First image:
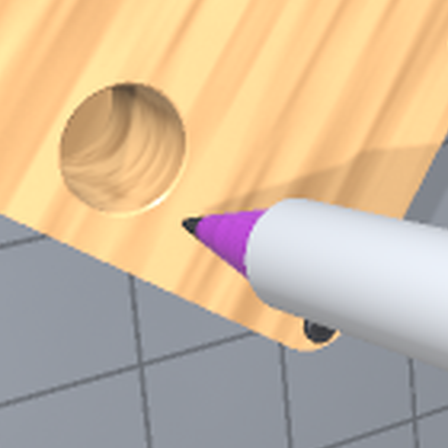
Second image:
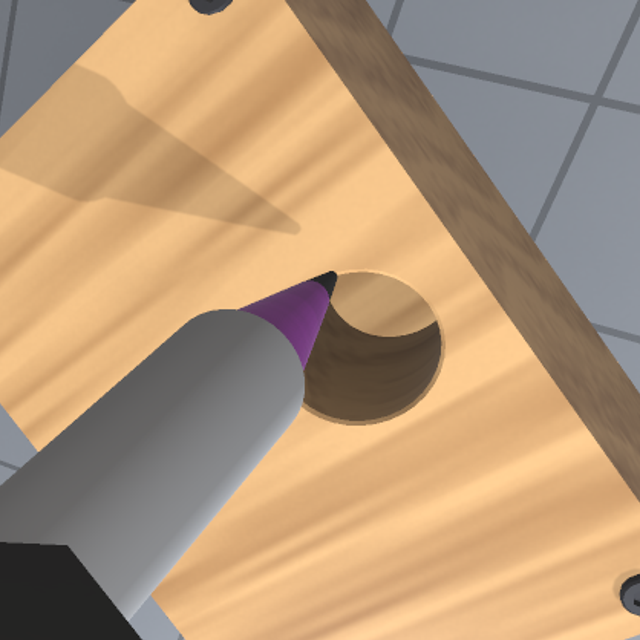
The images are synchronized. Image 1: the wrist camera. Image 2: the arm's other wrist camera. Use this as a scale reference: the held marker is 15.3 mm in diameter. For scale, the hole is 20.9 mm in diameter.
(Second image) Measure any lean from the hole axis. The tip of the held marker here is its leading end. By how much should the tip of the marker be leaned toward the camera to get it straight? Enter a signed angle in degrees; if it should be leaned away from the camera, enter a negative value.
-8°
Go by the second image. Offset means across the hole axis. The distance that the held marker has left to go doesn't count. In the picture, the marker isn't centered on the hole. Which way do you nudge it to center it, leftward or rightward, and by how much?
Rightward, 7 mm
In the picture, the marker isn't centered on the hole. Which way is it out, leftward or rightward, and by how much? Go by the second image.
Leftward, 7 mm
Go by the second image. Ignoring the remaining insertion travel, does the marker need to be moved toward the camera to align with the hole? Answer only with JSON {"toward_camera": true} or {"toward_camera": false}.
{"toward_camera": false}
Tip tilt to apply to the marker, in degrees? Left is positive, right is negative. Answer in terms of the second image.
+6°
